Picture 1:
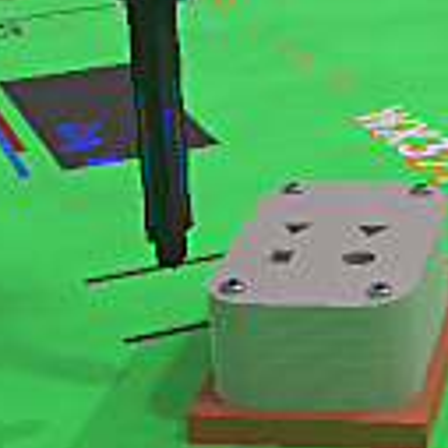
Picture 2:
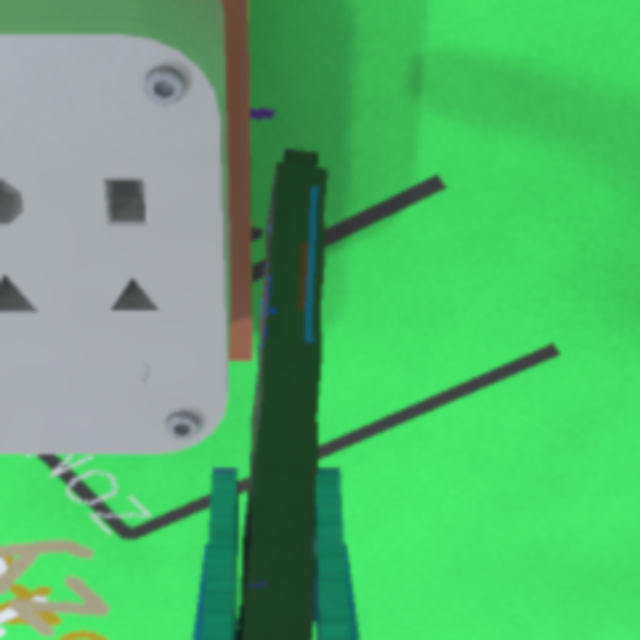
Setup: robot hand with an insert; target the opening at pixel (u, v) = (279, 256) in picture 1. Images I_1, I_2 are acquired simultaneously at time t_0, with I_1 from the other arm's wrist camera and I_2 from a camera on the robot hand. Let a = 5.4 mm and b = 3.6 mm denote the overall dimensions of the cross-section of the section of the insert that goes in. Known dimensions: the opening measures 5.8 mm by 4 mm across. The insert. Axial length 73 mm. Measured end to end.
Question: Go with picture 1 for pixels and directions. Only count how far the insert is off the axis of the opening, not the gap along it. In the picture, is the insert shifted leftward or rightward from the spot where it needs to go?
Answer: It's shifted leftward.
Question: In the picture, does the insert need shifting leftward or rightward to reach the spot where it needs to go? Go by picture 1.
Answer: It needs shifting rightward.
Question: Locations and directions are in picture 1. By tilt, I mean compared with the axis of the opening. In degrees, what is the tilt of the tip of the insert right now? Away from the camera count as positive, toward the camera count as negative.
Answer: +3°
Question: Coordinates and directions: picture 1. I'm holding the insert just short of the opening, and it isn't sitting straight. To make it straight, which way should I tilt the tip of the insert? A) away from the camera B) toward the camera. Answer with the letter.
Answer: B
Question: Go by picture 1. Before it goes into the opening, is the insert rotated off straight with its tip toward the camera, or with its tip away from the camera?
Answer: It's rotated with its tip away from the camera.
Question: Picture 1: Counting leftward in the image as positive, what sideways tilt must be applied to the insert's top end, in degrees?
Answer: 2°
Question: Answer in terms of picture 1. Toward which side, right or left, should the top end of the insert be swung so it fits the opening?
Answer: left
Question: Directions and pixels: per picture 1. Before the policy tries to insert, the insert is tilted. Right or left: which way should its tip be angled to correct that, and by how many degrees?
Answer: Right, 2 degrees
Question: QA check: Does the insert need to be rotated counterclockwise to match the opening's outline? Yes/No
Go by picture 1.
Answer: Yes
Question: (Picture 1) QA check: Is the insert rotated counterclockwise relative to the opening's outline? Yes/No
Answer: No
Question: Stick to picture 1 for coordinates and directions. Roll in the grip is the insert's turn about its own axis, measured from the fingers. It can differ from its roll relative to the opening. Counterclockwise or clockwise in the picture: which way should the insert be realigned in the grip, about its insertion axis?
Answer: counterclockwise
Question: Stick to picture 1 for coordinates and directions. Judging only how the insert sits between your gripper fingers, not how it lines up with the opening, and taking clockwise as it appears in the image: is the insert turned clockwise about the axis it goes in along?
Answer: Yes
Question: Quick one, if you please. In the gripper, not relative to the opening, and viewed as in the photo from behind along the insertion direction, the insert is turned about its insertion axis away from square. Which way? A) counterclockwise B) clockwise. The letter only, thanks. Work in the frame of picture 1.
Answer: B
